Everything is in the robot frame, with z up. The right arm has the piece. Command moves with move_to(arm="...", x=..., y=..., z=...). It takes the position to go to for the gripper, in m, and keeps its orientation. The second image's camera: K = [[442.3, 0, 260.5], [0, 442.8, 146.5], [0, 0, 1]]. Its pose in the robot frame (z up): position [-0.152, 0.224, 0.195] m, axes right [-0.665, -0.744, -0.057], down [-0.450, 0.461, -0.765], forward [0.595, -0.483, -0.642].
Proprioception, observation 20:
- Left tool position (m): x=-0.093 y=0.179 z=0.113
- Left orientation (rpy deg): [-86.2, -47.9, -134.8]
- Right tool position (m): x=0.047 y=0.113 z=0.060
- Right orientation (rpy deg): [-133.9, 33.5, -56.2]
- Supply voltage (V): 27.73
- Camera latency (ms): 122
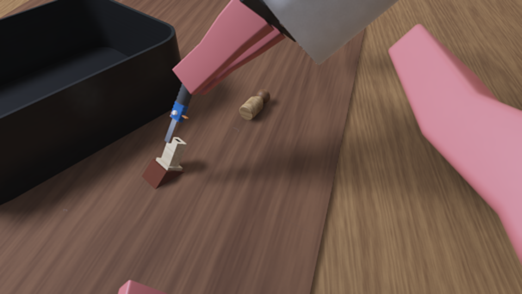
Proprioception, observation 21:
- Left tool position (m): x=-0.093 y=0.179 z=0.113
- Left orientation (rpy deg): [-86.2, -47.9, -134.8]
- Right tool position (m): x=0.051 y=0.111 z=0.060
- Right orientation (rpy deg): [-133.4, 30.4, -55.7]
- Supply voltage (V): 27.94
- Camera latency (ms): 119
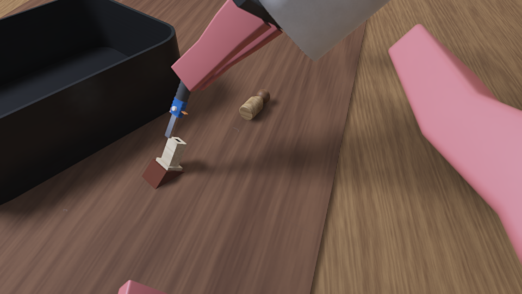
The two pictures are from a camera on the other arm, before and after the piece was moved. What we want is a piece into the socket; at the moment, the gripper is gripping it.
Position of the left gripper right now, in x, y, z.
x=-0.093 y=0.179 z=0.113
